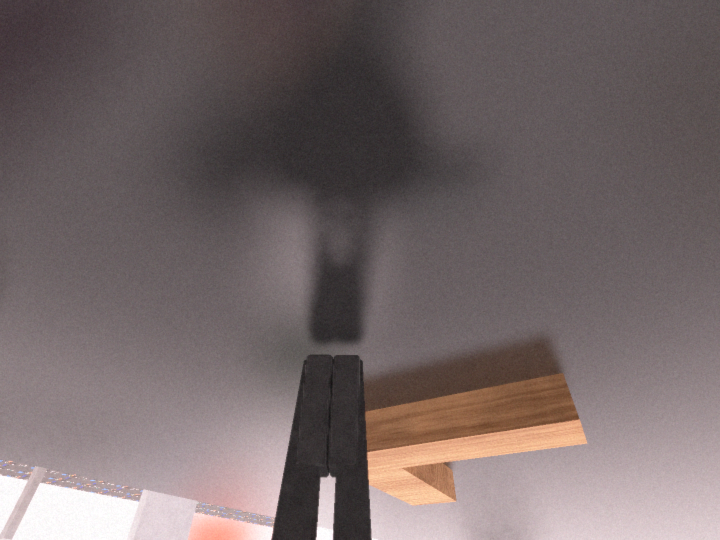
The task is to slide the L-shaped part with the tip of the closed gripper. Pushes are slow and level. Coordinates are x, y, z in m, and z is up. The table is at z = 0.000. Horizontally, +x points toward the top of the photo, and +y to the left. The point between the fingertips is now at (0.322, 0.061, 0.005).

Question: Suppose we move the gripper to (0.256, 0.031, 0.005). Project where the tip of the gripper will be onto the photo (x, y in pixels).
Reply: (409, 436)

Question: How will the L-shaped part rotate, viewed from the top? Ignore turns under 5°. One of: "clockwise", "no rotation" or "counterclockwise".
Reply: no rotation
